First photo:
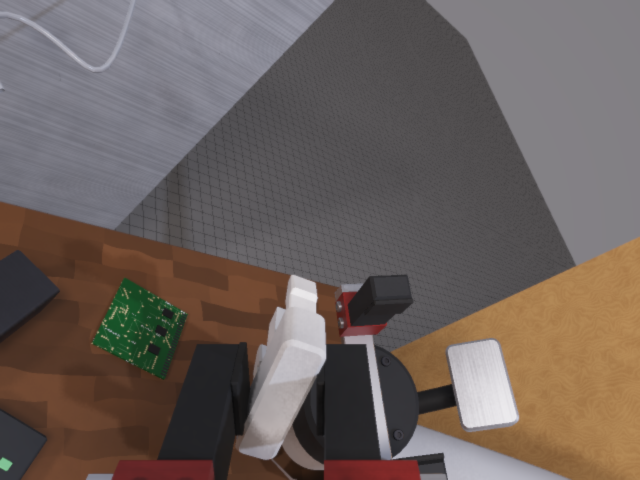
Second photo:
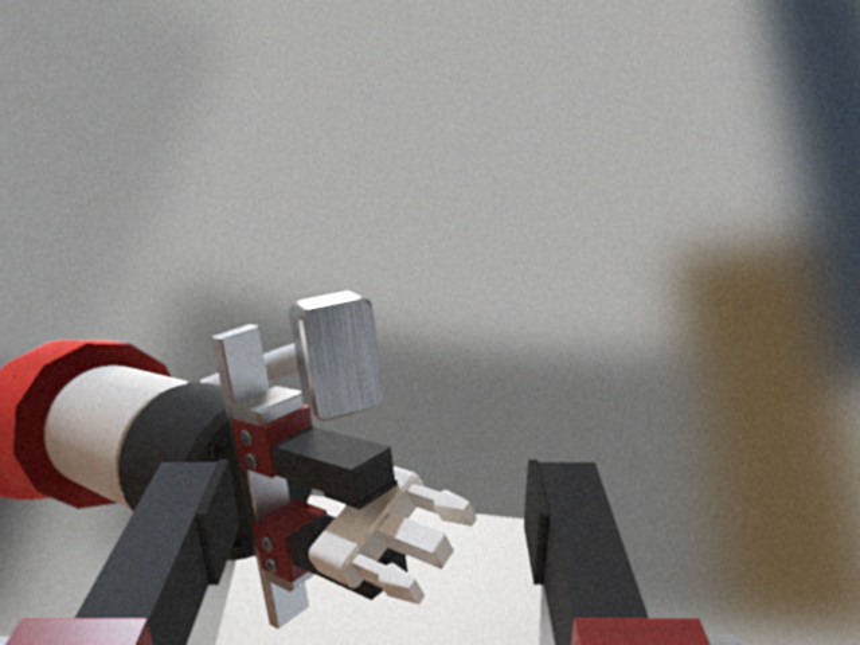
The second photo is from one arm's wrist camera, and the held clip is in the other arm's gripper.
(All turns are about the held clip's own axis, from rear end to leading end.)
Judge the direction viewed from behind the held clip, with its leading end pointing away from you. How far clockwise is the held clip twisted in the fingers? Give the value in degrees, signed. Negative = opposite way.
23
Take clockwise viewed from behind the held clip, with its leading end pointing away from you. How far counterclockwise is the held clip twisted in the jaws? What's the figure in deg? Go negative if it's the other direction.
-23
